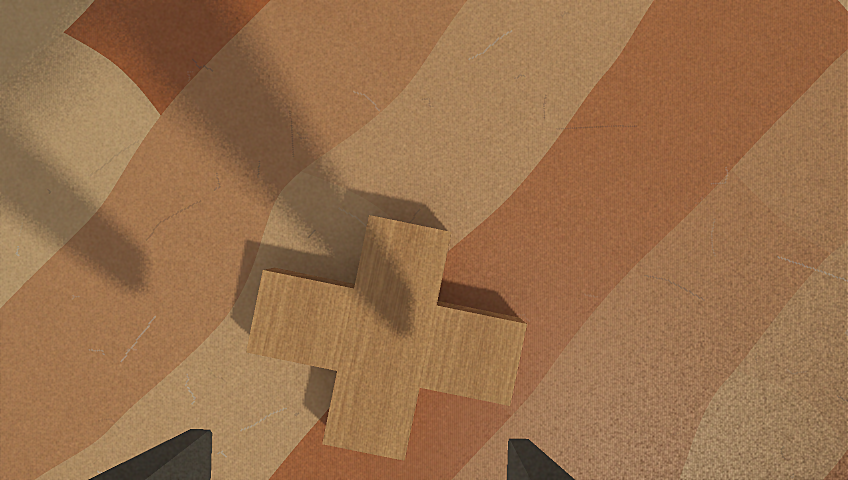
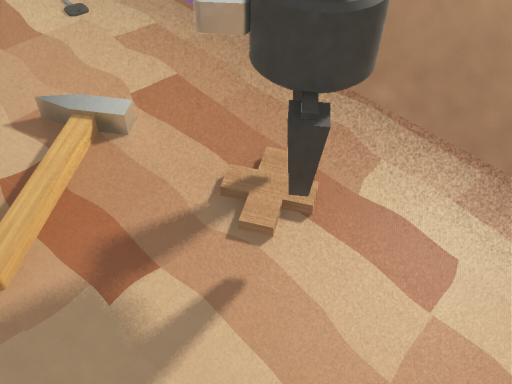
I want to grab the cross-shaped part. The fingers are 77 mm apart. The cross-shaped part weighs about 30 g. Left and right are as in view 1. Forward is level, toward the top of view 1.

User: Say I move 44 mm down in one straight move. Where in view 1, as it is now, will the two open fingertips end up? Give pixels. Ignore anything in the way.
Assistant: [271, 393] and [482, 399]

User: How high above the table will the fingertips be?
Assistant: 4 mm

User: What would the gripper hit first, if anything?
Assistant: The cross-shaped part
